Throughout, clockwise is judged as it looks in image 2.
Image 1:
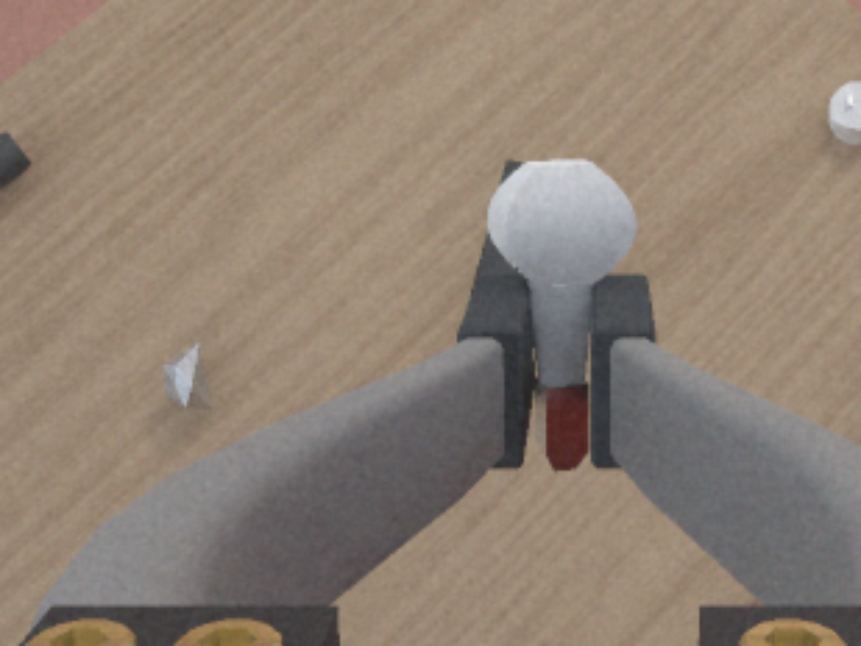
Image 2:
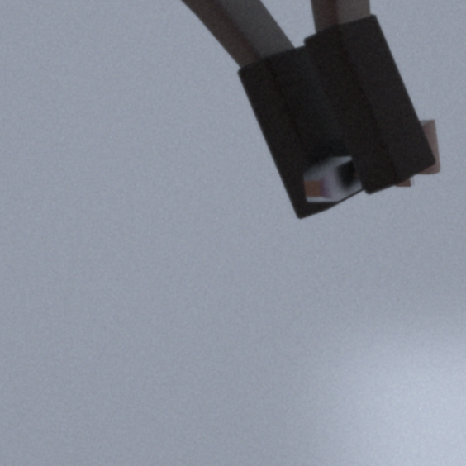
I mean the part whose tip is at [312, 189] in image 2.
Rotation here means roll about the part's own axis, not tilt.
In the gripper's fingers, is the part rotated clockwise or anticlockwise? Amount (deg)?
17 deg clockwise
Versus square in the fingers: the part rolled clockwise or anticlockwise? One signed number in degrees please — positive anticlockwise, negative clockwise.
-17
